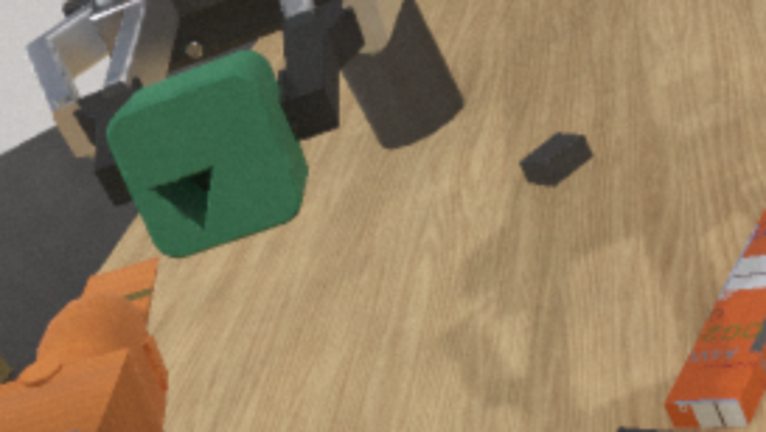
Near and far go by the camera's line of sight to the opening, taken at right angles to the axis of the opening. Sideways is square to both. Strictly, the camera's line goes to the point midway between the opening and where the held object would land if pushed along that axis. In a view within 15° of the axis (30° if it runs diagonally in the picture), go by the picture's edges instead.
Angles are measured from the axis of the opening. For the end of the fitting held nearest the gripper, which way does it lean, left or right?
right

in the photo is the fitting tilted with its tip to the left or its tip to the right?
left

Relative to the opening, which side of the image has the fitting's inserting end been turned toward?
Left

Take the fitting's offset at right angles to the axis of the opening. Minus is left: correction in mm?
1.6 mm

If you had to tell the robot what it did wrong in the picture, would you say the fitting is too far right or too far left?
I'd say it's too far left.

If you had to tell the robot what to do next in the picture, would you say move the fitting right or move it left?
I'd say move it right.
